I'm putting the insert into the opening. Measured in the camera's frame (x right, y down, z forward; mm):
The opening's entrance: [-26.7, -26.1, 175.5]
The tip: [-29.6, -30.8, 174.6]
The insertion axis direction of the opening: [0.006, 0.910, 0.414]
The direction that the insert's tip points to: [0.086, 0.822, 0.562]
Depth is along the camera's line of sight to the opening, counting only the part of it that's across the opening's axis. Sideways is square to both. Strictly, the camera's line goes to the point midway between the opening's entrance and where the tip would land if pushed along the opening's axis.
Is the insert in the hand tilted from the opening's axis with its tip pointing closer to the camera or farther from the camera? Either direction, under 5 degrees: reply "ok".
Farther
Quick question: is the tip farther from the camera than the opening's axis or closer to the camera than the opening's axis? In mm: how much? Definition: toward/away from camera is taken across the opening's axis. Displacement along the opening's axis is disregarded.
1.6 mm farther
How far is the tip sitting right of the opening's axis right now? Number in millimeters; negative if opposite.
-2.7
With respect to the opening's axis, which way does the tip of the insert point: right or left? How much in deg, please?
6 degrees right
